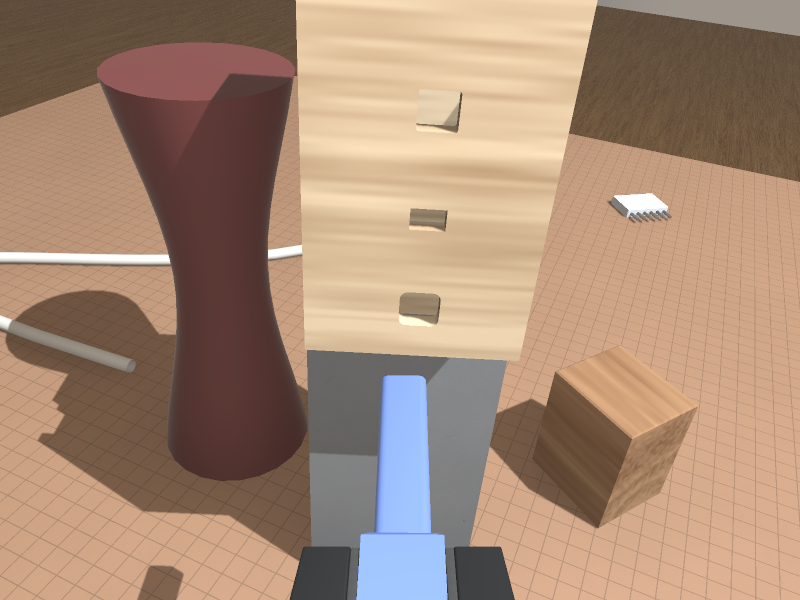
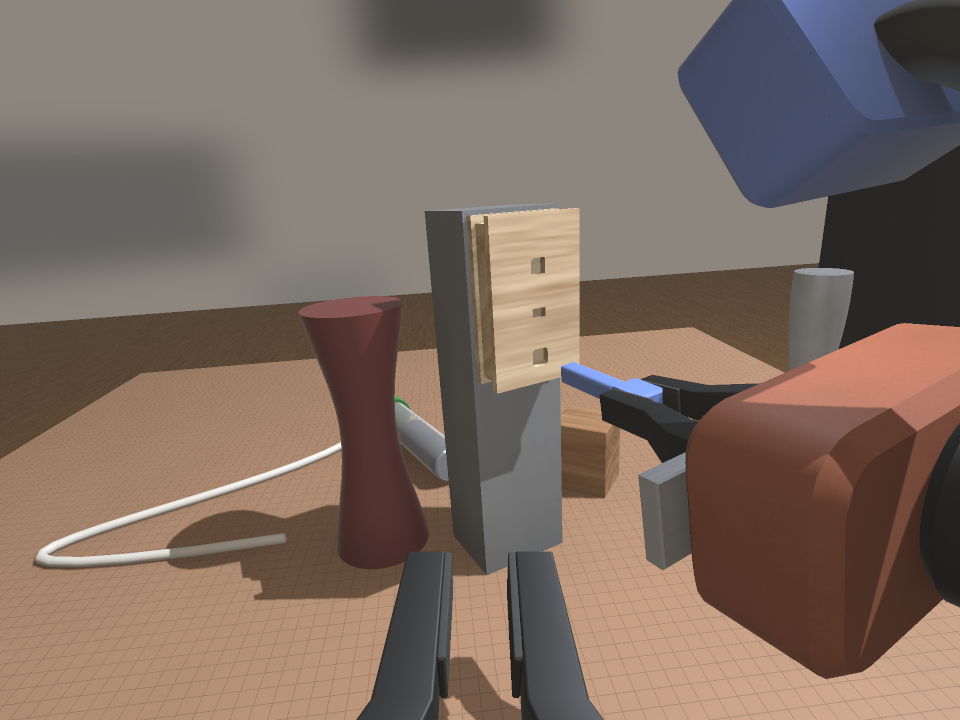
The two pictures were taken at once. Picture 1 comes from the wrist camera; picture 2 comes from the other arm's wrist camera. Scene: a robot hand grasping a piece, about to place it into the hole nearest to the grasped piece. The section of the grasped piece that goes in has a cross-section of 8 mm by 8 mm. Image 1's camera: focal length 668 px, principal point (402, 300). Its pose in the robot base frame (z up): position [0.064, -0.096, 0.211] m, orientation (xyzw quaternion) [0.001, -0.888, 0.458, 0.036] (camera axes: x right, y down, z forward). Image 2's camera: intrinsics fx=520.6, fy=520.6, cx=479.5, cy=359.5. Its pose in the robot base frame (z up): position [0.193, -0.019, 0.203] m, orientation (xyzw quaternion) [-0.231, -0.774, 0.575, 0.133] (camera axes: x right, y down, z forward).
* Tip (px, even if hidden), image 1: (403, 390)
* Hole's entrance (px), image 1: (419, 309)
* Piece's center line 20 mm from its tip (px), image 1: (403, 477)
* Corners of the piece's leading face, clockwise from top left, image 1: (384, 375), (423, 375), (422, 404), (384, 404)
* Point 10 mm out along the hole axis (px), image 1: (420, 339)
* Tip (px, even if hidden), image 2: (567, 372)
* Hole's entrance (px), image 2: (540, 357)
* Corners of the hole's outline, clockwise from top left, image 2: (532, 350), (547, 346), (548, 363), (533, 367)
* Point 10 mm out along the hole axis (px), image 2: (552, 362)
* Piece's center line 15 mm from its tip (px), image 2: (590, 381)
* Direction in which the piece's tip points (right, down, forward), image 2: [-0.48, -0.24, 0.85]
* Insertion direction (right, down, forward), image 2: [-0.48, -0.24, 0.85]
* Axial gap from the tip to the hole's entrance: 25 mm
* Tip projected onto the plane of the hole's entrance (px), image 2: (534, 358)
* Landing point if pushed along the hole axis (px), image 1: (404, 308)
